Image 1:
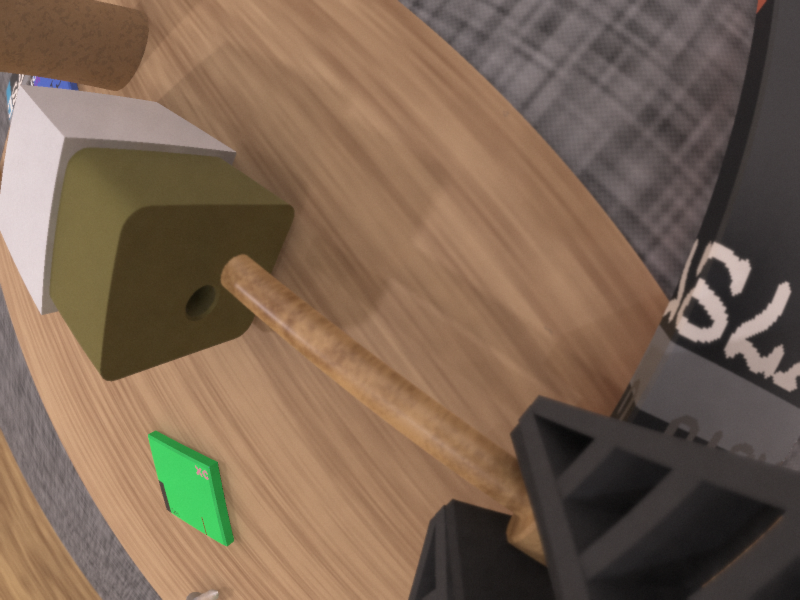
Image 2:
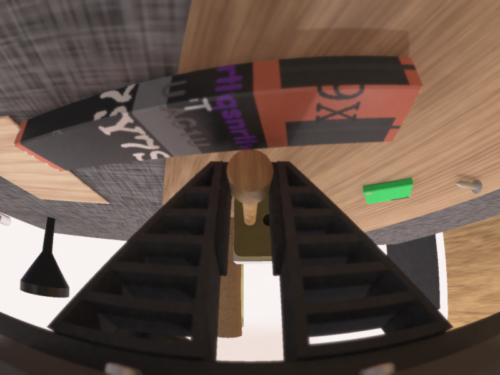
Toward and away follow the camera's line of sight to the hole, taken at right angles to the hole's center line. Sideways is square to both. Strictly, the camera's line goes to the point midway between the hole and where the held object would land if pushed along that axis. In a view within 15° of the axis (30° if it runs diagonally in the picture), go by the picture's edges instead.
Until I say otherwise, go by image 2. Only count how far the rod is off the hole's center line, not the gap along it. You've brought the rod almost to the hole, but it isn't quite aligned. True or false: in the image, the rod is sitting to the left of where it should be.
True

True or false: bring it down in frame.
False

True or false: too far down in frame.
True
